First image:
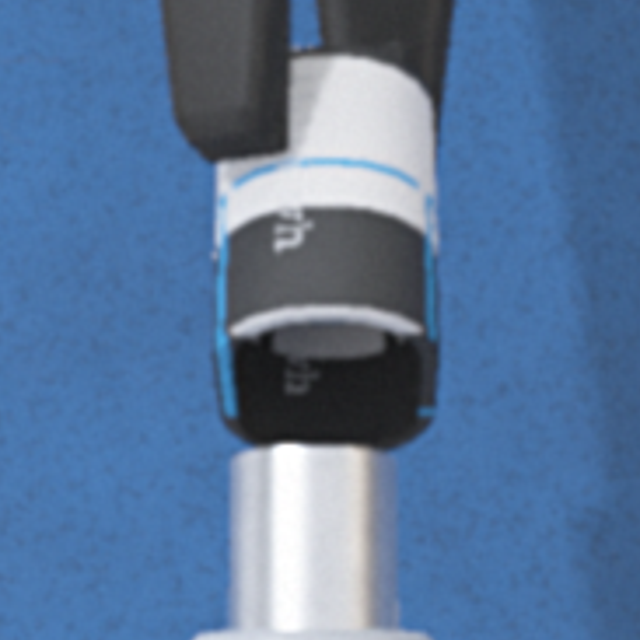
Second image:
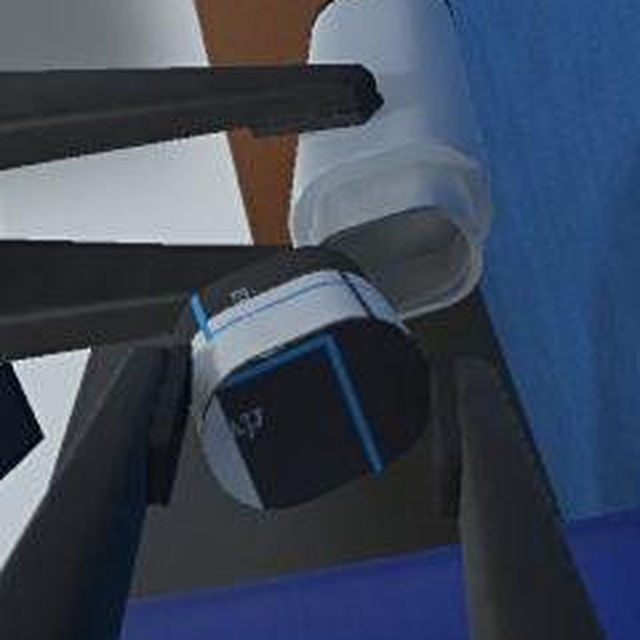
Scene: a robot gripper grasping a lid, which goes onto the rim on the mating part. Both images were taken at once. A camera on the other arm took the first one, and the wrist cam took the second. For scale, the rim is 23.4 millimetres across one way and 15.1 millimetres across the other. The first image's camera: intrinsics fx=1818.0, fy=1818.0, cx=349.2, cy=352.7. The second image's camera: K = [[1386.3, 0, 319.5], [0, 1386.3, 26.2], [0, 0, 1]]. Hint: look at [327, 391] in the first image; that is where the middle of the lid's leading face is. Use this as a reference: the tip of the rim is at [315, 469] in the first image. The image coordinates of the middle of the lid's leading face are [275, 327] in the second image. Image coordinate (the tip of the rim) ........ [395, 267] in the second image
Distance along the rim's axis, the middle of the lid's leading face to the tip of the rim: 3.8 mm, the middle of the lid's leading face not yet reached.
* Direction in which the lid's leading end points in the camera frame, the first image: [0.01, 0.87, -0.49]

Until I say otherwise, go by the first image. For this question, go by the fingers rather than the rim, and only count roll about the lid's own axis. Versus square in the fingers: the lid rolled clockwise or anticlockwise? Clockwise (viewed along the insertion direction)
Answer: Anticlockwise
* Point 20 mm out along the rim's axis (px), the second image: [398, 341]
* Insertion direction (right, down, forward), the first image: [0.00, 0.97, -0.23]
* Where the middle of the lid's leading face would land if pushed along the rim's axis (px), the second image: [277, 313]

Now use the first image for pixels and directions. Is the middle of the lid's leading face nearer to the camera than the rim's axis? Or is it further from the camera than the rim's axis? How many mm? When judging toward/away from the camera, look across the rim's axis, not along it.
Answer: Nearer, 17 mm

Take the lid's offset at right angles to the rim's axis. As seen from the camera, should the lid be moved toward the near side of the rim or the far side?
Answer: far
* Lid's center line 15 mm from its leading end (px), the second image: [299, 373]
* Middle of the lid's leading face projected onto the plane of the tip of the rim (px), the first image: [327, 435]

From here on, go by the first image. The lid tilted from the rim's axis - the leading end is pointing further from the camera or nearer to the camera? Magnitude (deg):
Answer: Nearer, 16°

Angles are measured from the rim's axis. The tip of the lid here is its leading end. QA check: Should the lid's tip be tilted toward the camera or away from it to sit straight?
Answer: The tip should be tilted 16° away from the camera.
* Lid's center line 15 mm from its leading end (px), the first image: [327, 243]
